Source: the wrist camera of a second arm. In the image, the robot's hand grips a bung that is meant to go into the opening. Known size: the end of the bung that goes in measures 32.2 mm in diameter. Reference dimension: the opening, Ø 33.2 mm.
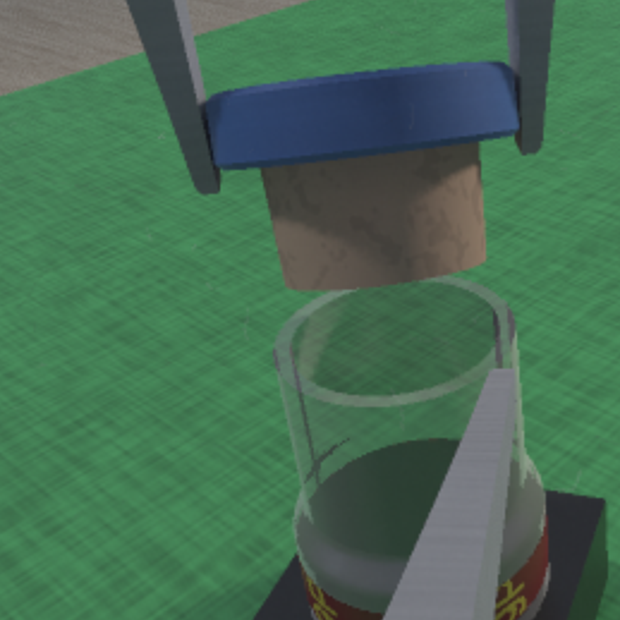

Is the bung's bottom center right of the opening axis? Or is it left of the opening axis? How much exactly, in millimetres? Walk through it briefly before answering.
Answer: Bottom at (386, 270), opening at (395, 333)
Gap along the axis ≈ 11.7 mm
Pushed straight in, it lands at (395, 334)
Its miss has a component of 0.6 px right
Scale that way ≈ 6.38 px/mm
Offset = 0.6 / 6.38 = 0.1 mm
So: Right, 0.1 mm
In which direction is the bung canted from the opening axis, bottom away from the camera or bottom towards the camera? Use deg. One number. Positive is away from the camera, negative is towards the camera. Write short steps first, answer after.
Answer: If it were straight, the bung would be seen about 61° from end-on
It's seen about 82° from end-on
Its top leans 82 - 61 = 21° away from the camera, so its bottom points towards the camera
So: -21
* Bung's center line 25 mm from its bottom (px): (364, 105)
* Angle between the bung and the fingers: 23 degrees
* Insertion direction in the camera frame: [0.06, 0.87, 0.49]
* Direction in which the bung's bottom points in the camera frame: [0.12, 0.98, 0.15]
